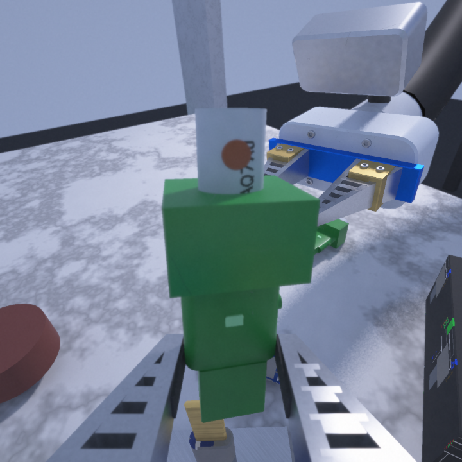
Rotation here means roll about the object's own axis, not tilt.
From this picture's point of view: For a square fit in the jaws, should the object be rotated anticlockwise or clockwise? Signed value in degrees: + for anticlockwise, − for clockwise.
-11

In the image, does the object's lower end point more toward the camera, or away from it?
away
